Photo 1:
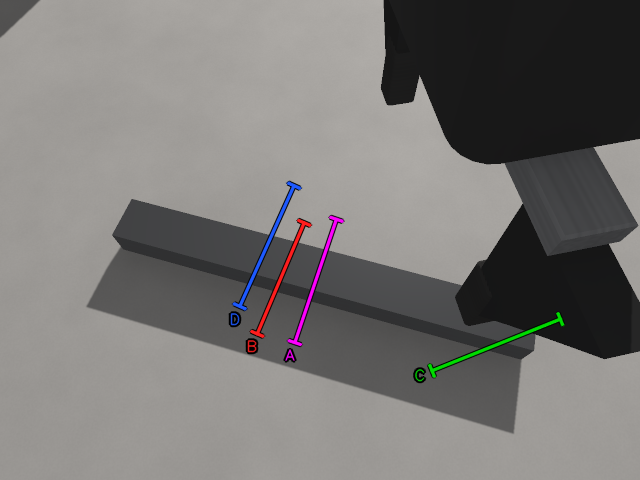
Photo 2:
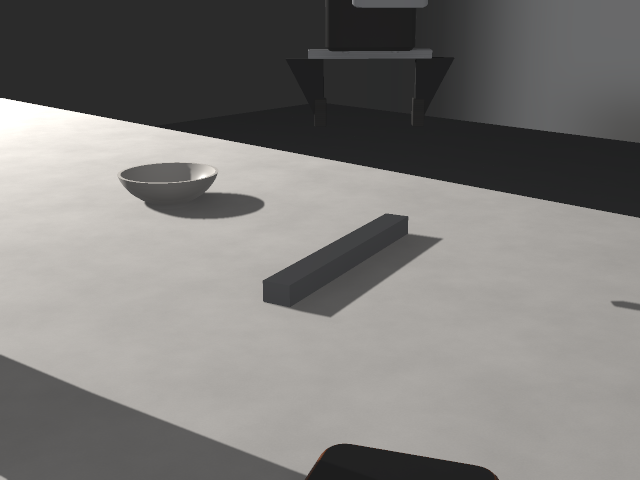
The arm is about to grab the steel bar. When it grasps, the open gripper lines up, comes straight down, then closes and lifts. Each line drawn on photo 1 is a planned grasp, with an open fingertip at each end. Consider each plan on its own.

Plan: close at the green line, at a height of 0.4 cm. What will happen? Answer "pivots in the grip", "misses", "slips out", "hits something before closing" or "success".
slips out

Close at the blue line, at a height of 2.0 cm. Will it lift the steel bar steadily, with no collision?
No

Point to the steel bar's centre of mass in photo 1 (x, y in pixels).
(317, 275)
